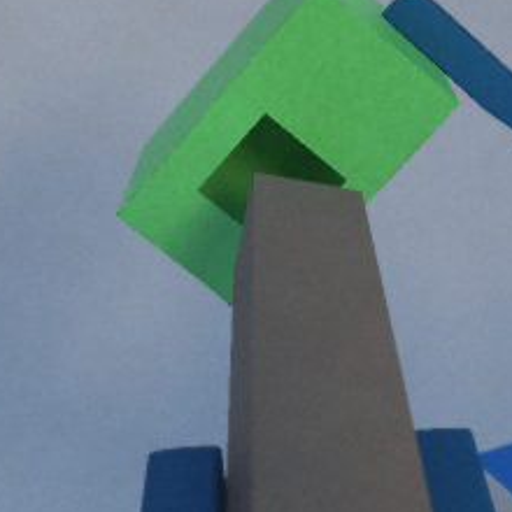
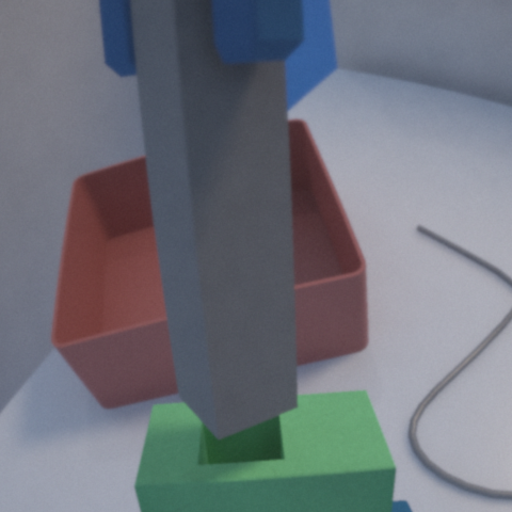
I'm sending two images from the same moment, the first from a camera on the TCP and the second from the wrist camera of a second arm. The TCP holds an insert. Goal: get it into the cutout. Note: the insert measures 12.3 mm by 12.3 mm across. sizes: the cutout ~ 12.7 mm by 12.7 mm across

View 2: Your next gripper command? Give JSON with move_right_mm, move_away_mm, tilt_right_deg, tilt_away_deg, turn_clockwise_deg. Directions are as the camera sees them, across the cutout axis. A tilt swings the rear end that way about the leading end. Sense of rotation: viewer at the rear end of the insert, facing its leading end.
{"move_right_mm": 0.1, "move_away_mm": 3.9, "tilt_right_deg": 0, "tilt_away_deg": 2, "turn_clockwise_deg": 29}
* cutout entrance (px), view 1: (271, 185)
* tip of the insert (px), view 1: (297, 231)
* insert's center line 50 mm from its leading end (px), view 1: (317, 488)
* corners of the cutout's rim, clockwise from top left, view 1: (265, 112), (347, 179), (277, 254), (196, 190)
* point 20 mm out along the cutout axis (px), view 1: (267, 248)
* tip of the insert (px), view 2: (236, 402)
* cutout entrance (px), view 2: (240, 437)
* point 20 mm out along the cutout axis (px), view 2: (229, 317)
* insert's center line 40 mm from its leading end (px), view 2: (210, 103)
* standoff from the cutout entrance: 0.9 cm
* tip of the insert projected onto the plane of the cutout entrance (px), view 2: (241, 452)
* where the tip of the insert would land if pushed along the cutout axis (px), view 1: (297, 204)
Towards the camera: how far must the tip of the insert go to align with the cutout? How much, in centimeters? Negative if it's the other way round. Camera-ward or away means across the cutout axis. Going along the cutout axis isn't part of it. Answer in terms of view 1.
0.2
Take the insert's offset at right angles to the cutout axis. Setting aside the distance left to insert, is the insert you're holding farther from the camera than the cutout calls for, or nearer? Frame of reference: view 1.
Farther
